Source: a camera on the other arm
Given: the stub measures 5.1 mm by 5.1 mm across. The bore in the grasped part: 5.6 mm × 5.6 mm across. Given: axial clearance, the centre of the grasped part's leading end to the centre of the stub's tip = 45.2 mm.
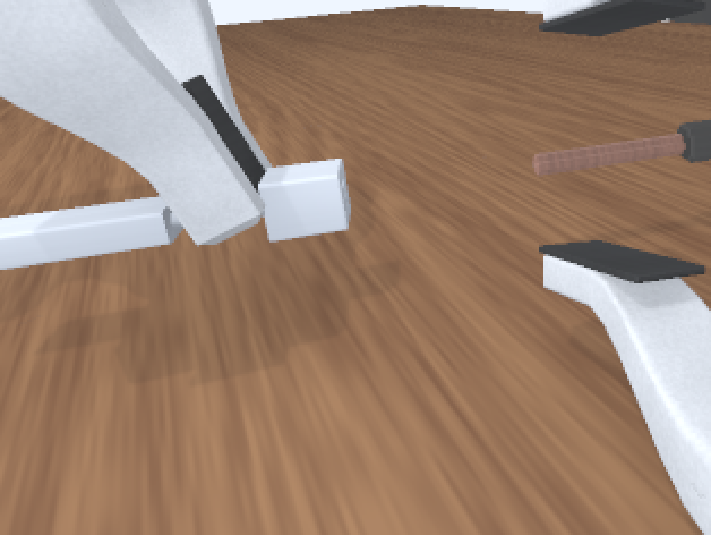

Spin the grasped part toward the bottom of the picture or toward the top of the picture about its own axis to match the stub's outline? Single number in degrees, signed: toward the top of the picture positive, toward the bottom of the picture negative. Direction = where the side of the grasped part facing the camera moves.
0

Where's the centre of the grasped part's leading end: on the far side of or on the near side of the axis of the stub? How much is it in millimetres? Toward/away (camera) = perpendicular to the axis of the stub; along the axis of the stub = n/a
Unclear from this view: probably between 4.0 mm to the near side and 10.0 mm to the far side. A closer look or another angle would help.

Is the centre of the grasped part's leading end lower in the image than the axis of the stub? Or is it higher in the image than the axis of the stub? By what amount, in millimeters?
0.0 mm

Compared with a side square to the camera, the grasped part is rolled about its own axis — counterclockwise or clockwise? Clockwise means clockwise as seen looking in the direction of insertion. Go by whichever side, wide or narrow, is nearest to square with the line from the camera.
Clockwise

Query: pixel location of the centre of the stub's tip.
(533, 165)

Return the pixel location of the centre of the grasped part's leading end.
(345, 193)

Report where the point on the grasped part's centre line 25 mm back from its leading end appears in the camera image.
(228, 210)

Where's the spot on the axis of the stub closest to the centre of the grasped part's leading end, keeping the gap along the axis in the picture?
(345, 193)

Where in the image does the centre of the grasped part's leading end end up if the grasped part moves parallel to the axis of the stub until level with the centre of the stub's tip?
(533, 165)

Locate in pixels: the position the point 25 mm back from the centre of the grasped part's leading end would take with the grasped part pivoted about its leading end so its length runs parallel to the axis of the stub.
(228, 210)
